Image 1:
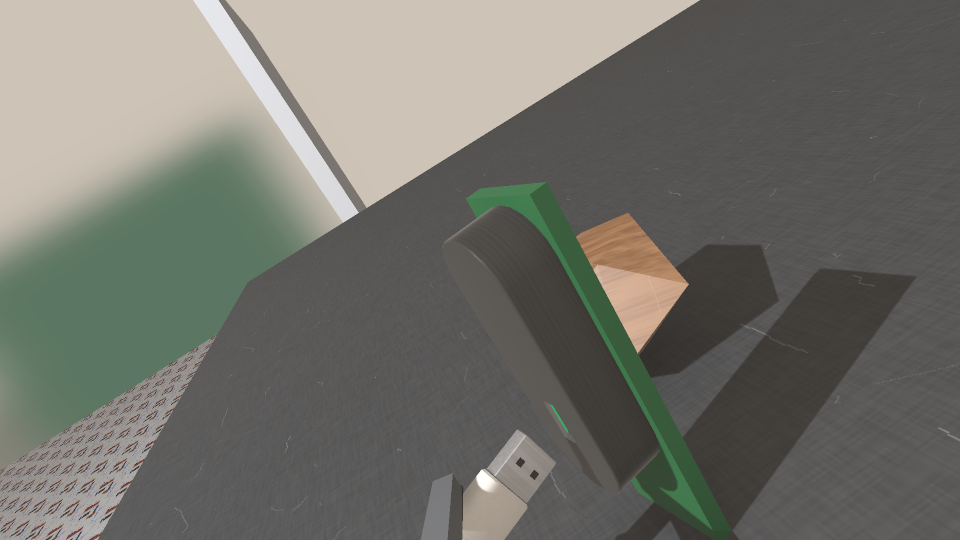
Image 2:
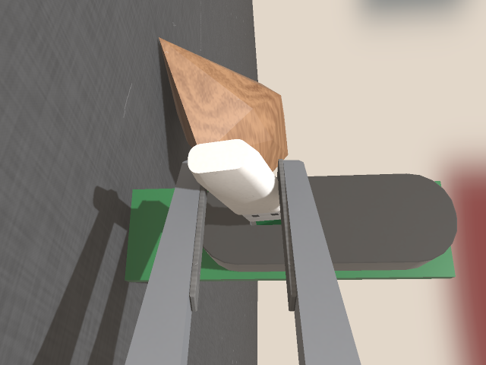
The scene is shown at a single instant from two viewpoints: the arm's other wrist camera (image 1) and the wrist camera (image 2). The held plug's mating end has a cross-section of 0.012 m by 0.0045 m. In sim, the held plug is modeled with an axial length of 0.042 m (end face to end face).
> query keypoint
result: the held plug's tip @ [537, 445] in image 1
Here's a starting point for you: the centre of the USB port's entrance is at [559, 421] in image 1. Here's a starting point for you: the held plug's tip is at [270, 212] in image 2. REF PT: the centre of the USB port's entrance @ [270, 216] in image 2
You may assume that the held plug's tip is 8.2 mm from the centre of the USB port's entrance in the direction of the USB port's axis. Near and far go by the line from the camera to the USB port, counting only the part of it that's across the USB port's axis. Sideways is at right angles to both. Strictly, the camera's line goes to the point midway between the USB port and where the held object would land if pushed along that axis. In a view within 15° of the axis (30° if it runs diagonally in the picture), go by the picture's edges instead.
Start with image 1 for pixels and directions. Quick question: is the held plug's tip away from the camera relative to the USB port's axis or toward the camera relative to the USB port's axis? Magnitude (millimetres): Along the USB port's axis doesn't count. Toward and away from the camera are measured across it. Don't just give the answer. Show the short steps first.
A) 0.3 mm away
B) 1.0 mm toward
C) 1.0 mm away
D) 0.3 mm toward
Image 1: leading end at [537, 445], USB port at [559, 421]
Image 2: leading end at [270, 212], USB port at [270, 216]
Let g be the gap along the axis, d the offset away from image 1's camera, and s the offset downward in image 1
s ≈ 0.6 mm
In image 1 it looks 7.7 mm out along the axis: 0.97 g + 0.25 d = 7.7
In image 2 it looks 1.1 mm out along the axis: 0.27 g + 0.82 d - 0.51 s = 1.1
Solving: g = 8.2 mm, d = -1.0 mm
Answer: B
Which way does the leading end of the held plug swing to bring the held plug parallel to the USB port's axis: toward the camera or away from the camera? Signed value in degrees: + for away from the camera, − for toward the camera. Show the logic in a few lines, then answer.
If it were straight, the held plug would be seen about 78° from end-on
It's seen about 86° from end-on
Its back end leans 86 - 78 = 8° away from the camera, so its leading end points toward the camera
Answer: 8
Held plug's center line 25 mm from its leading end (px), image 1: [471, 533]
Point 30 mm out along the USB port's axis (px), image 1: [465, 507]
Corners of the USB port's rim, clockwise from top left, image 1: [542, 399], [553, 405], [576, 444], [565, 437]
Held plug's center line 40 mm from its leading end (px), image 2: [221, 160]
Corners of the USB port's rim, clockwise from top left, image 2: [249, 208], [291, 207], [292, 224], [249, 225]
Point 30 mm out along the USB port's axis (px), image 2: [267, 182]
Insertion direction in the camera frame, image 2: [0.08, 0.34, 0.94]
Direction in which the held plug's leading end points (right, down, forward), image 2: [0.30, 0.32, 0.90]
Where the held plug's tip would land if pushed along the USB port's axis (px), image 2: [270, 220]
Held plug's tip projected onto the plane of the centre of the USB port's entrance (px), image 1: [561, 423]
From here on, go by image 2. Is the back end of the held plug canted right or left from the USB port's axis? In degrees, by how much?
Left, 13°
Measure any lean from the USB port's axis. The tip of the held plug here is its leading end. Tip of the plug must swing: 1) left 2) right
1
